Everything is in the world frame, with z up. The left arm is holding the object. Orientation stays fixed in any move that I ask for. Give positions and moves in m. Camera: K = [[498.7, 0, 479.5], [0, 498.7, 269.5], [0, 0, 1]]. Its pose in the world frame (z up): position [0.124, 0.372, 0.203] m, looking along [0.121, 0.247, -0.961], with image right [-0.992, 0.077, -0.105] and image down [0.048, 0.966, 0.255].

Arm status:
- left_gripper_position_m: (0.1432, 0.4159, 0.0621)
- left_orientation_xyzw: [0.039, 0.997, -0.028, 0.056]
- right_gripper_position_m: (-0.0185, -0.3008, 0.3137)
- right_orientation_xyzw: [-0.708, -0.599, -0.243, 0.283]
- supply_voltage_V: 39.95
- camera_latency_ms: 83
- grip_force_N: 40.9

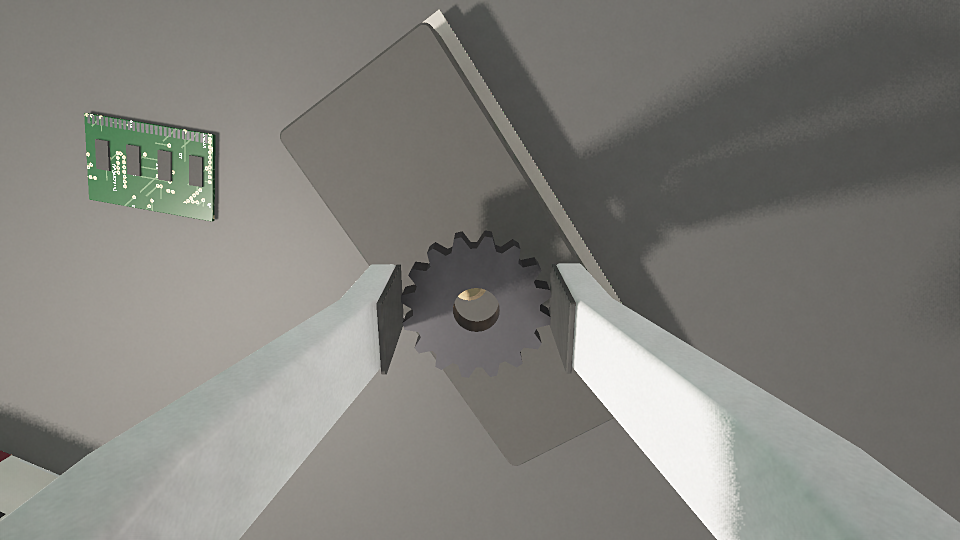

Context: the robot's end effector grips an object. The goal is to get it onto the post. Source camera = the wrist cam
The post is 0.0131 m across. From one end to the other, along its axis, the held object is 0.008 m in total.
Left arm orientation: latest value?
[0.039, 0.997, -0.028, 0.056]
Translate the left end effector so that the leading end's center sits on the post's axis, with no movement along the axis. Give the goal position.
(0.1477, 0.4145, 0.0621)
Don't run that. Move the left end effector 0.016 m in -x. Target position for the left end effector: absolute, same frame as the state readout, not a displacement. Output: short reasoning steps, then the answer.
Now at (0.1432, 0.4159, 0.0621)
Move by (-0.0160, 0.0000, 0.0000)
x: 0.1432 - 0.0160 = 0.1272
y: 0.4159 + 0.0000 = 0.4159
z: 0.0621 + 0.0000 = 0.0621
Final answer: (0.1272, 0.4159, 0.0621)
